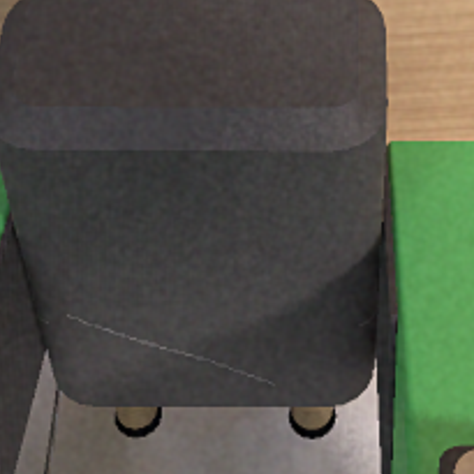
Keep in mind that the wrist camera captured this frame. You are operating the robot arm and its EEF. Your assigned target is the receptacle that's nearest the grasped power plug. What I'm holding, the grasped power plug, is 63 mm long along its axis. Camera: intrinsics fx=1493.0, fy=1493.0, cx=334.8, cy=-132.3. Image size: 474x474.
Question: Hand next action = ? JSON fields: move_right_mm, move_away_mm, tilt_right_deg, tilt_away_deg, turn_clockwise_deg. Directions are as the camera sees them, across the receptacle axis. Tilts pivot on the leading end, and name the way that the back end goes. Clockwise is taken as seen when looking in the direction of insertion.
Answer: {"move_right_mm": 0.0, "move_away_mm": 0.1, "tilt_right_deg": 0, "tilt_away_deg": 1, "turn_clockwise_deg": 0}
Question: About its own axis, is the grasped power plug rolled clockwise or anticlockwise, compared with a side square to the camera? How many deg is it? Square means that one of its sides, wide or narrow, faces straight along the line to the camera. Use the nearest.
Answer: 8° clockwise
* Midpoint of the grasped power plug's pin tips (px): (224, 411)
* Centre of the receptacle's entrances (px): (225, 415)
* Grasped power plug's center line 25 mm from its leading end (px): (213, 291)
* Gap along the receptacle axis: 1 mm
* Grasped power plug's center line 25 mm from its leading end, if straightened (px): (214, 288)
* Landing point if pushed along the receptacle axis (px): (225, 416)
